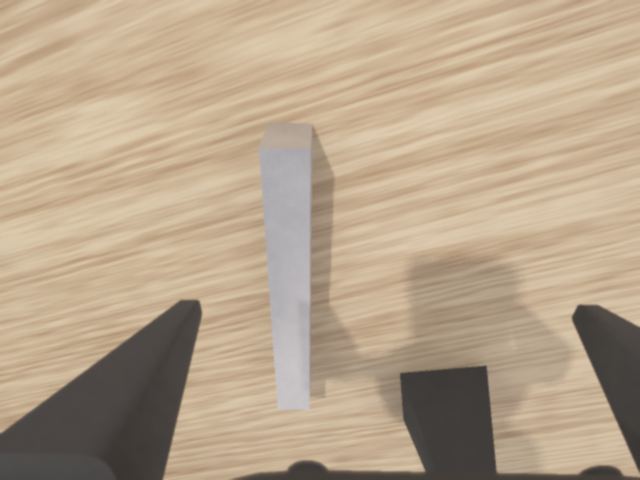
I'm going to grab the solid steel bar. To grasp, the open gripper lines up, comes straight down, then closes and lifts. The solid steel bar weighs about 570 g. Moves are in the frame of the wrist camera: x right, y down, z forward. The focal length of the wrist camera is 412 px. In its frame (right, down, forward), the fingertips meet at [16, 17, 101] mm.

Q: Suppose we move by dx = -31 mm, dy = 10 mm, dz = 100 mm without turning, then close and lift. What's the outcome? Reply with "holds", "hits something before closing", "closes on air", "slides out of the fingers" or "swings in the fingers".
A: holds

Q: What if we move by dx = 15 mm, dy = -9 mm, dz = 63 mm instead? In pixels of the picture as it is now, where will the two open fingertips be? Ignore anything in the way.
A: [284, 259] and [513, 261]

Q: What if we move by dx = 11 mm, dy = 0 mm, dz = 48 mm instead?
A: [269, 285] and [523, 288]
